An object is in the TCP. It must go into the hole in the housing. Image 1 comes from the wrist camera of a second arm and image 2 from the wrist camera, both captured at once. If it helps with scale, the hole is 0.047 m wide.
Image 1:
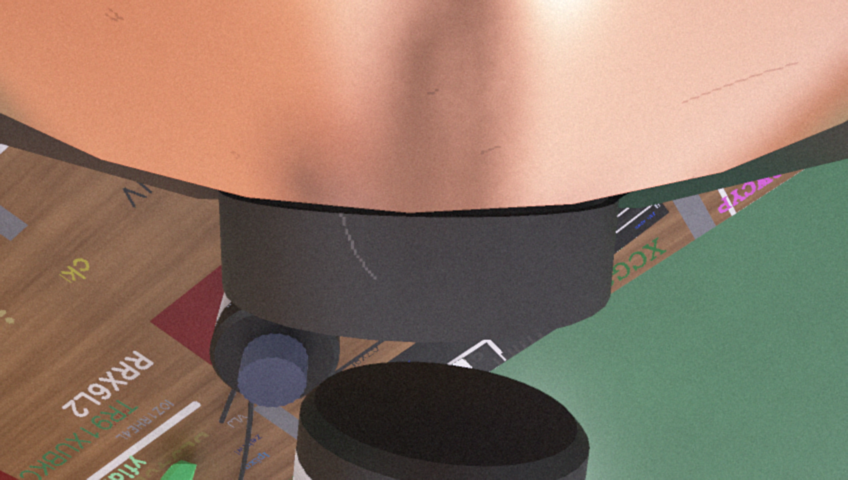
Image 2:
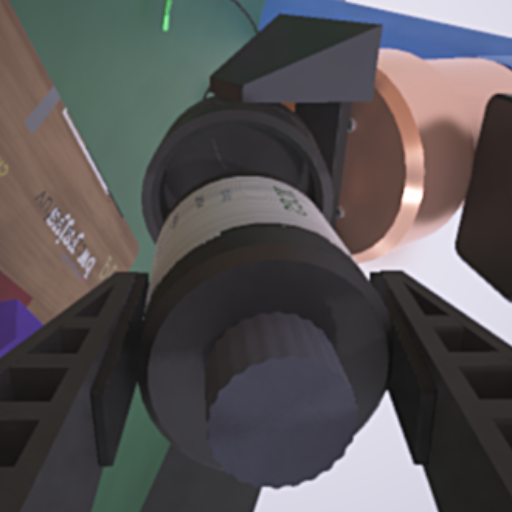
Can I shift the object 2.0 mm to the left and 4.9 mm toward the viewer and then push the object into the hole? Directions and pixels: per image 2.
No. Tilt the object's back end 6° to the left and 5° away from the viewer, pivoting on its leading end. Then make that move, and guide it straight in.
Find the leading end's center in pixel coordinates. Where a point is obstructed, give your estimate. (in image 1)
(444, 402)
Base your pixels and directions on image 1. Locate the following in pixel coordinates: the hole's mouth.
(417, 274)
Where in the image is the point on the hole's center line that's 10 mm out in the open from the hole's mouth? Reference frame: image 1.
(415, 335)
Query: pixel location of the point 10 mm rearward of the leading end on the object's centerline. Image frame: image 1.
(438, 463)
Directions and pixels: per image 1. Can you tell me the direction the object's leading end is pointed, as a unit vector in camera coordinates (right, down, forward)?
[0.10, -0.99, -0.09]
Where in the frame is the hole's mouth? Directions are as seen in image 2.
(237, 203)
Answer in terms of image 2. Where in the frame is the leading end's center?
(242, 251)
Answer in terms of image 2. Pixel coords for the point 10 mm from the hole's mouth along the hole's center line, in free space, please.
(236, 217)
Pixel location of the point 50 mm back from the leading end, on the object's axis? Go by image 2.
(271, 372)
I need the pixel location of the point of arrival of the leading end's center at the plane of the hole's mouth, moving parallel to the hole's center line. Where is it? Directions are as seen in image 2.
(243, 219)
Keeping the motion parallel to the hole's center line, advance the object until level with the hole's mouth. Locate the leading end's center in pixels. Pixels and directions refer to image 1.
(448, 278)
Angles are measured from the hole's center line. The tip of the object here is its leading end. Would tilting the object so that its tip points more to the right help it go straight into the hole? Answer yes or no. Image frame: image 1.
no
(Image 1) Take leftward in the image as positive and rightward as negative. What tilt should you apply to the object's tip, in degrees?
5°
